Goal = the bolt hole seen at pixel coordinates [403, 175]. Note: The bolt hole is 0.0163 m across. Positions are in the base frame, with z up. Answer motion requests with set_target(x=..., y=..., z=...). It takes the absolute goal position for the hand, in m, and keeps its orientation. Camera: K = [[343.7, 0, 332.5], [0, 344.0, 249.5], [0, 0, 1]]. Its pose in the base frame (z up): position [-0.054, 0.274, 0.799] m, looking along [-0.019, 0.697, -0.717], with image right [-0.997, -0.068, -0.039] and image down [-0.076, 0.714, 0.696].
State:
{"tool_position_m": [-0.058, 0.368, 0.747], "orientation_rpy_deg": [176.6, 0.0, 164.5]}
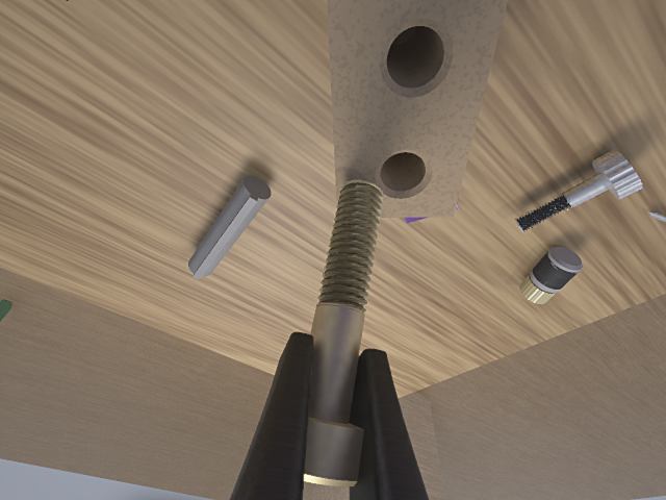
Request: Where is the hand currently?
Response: [-0.058, 0.368, 0.747]
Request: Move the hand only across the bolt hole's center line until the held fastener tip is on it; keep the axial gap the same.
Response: set_target(x=-0.072, y=0.363, z=0.747)
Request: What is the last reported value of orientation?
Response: [176.6, 0.0, 164.5]
